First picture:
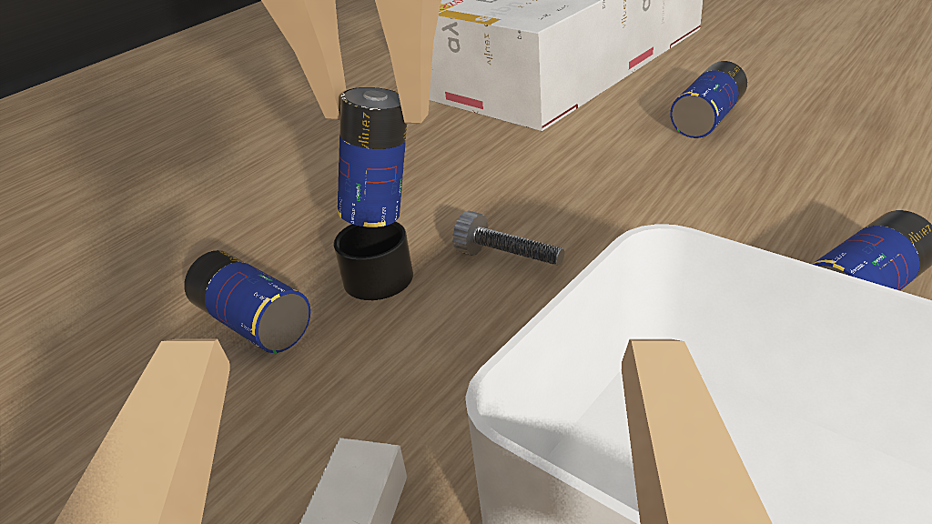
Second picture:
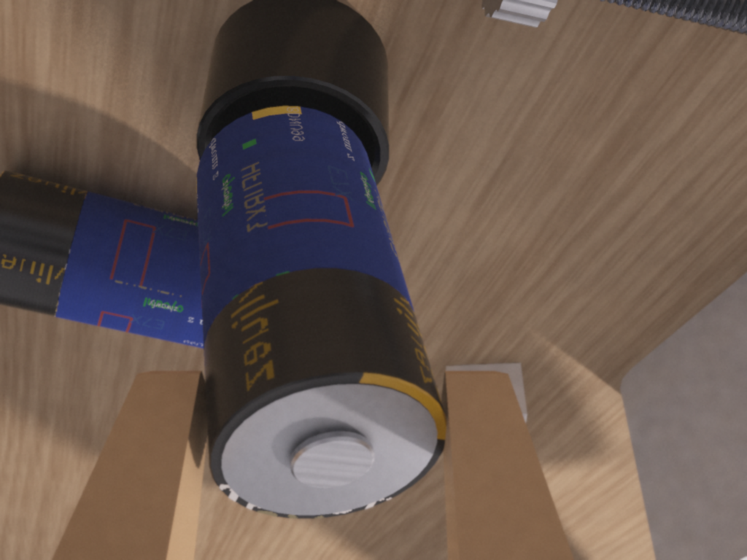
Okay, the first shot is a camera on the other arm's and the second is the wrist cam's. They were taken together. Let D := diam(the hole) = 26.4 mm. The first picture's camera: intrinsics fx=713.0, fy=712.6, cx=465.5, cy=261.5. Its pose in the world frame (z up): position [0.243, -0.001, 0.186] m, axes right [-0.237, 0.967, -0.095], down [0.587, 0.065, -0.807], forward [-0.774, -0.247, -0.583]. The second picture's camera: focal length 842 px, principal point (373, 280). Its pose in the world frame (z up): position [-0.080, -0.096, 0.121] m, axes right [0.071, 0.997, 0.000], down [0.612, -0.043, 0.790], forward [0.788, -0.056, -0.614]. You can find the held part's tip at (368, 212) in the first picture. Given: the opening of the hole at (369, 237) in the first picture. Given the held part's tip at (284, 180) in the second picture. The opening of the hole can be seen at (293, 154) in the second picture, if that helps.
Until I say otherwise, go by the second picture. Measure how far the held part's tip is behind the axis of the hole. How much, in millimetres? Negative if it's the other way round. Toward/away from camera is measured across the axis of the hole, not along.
-3.9
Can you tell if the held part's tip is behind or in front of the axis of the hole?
in front
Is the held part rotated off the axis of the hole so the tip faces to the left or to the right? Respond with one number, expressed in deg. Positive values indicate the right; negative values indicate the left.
-8.9
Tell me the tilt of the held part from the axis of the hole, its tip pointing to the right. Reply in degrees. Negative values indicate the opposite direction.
-8.9
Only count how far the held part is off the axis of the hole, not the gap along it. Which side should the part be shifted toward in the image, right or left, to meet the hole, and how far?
Right, 1.0 mm
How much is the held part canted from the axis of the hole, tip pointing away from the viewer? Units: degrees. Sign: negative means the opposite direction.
10.0
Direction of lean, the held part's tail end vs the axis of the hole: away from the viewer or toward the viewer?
toward
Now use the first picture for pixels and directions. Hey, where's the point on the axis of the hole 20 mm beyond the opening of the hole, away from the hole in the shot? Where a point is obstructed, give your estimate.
(361, 196)
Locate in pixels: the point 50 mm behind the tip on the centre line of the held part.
(375, 97)
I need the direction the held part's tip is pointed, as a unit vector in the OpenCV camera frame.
[-0.12, 0.85, 0.51]
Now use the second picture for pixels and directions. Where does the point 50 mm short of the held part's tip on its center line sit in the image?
(331, 455)
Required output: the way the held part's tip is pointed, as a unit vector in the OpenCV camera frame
[-0.18, -0.68, 0.71]
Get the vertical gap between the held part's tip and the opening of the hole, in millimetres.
9.7 mm
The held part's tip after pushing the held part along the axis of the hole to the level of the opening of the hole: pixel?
(288, 135)
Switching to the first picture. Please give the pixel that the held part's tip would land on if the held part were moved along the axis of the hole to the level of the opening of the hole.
(372, 232)
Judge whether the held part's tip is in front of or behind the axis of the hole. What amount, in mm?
behind, 3.7 mm
